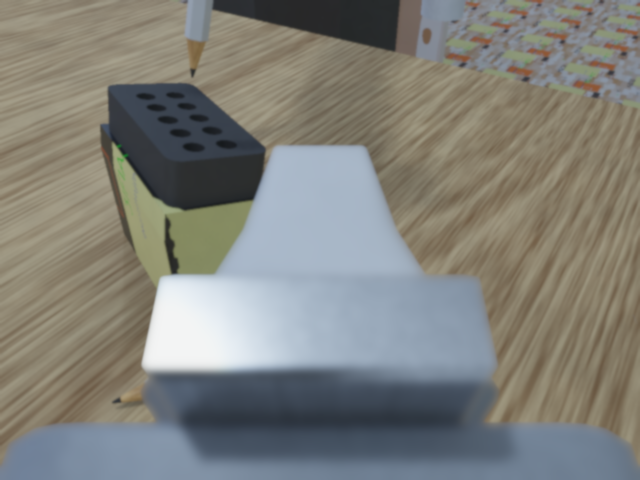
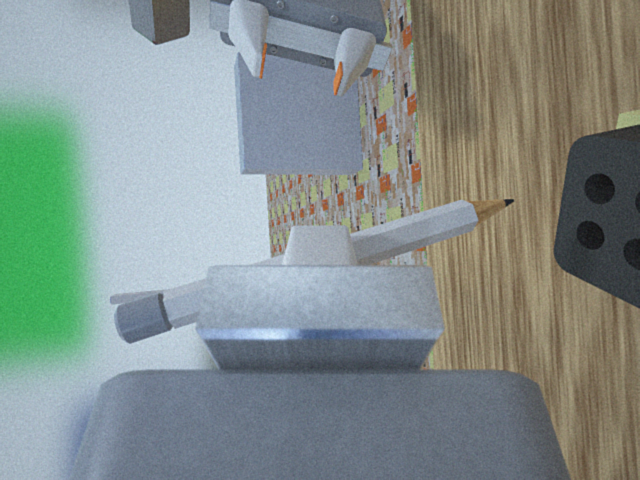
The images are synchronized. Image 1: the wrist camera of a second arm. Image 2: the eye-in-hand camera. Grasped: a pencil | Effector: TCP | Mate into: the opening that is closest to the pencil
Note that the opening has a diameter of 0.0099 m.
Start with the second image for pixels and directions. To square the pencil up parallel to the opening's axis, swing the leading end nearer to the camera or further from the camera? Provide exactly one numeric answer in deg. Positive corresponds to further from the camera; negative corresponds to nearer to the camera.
2
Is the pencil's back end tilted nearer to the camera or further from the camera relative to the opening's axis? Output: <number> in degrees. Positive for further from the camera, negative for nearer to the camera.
2
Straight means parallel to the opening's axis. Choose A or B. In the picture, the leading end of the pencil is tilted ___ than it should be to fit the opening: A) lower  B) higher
B
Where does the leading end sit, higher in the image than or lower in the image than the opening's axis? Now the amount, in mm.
3.0 mm higher
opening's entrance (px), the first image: (193, 147)
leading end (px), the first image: (192, 77)
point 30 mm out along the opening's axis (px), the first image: (197, 81)
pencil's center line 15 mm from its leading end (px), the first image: (196, 40)
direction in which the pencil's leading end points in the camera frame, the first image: [-0.22, 0.84, 0.50]
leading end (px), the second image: (513, 200)
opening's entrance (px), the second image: (599, 188)
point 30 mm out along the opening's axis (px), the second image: (521, 209)
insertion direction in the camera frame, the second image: [0.94, -0.23, 0.25]
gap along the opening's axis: 32.0 mm
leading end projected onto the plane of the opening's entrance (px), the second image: (597, 179)
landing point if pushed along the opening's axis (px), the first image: (188, 148)
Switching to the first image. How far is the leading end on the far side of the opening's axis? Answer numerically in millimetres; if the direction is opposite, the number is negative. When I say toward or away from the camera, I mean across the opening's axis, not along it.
-2.2
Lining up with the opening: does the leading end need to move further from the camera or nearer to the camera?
further
